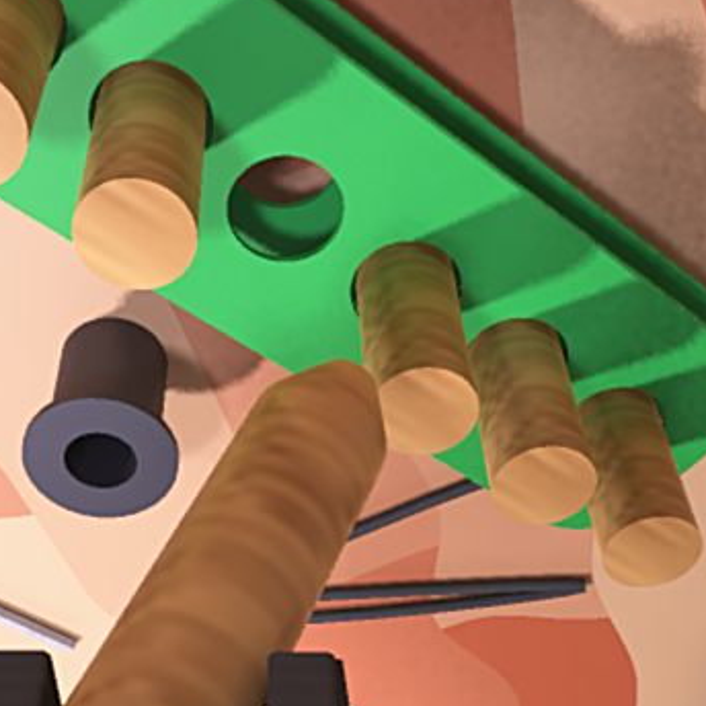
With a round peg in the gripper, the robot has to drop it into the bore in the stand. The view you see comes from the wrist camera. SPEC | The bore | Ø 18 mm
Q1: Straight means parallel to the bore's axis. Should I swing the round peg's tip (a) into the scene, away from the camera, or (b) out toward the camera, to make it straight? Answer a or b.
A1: b
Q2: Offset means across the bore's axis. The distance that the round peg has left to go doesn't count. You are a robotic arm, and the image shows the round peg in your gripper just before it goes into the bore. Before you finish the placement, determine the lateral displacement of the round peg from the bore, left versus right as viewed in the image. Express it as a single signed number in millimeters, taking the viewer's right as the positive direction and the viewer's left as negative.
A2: +7 mm
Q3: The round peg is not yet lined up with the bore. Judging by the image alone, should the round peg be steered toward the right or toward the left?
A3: Toward the left
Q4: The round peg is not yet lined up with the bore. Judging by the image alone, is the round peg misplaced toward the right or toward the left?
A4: Toward the right
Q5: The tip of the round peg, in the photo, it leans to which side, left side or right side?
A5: right
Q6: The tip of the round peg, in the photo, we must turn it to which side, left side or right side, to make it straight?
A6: left
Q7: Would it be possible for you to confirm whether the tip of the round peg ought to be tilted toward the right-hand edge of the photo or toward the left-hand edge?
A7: It ought to be tilted toward the left-hand edge.
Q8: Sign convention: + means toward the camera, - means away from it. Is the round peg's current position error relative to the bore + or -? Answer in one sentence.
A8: The error is +.
